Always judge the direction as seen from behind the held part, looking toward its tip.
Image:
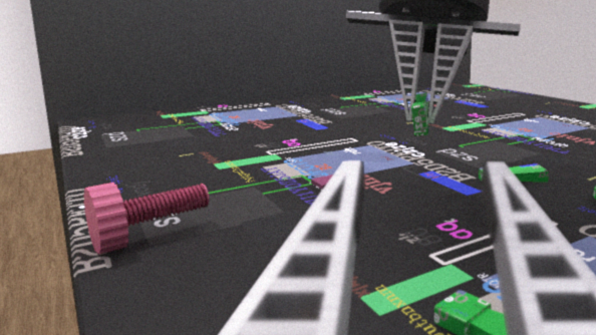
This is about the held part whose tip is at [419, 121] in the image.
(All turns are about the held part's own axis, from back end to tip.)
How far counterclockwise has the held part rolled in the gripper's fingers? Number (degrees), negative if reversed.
-12.2
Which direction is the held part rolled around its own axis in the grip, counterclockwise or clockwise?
Clockwise
